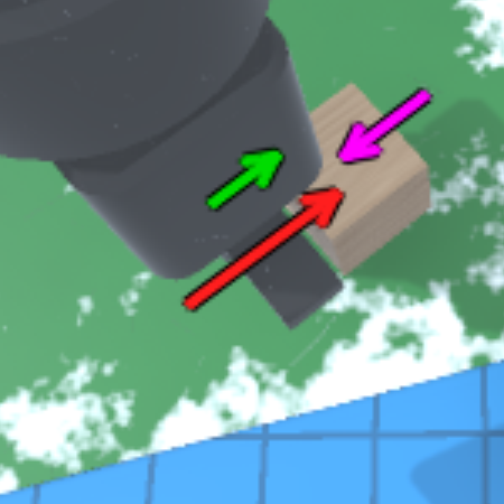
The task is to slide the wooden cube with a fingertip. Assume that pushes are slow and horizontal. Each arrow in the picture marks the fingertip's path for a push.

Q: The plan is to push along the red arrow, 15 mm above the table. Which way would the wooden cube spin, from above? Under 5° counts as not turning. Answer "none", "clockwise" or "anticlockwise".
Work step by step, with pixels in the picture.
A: The push goes from (190, 303) to (335, 195).
In the picture, it goes mostly right.
The center of mass is at (348, 181).
The push's line passes through the center of mass.
Pushing right, through the center of mass, slides it with almost no turn.
Answer: none
